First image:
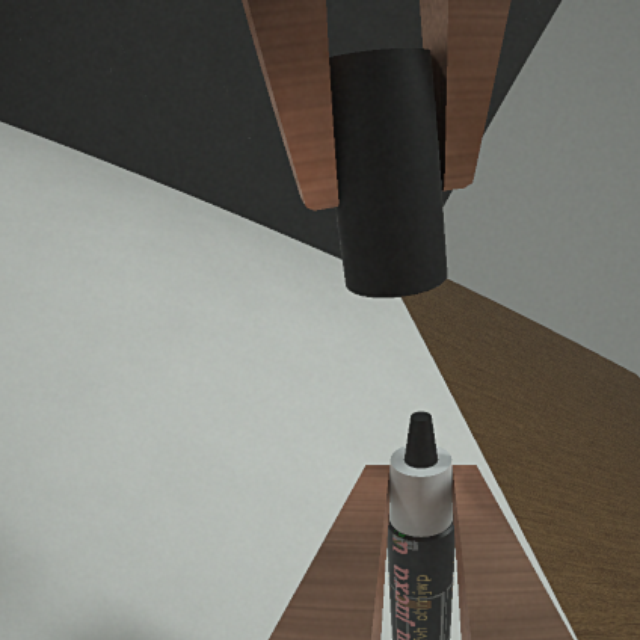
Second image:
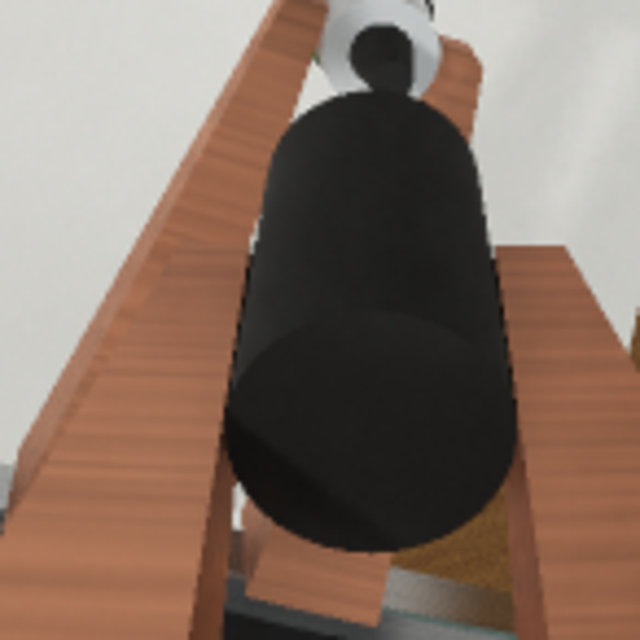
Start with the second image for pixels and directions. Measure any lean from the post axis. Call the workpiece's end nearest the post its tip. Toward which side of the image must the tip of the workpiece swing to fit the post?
Left

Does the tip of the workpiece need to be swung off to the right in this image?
No.

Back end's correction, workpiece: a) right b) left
a

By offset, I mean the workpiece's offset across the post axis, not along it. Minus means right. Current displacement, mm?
4.7 mm

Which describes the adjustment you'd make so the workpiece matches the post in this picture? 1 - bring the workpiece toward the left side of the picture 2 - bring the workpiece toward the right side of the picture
2

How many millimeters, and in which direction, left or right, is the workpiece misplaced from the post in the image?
4.7 mm, left
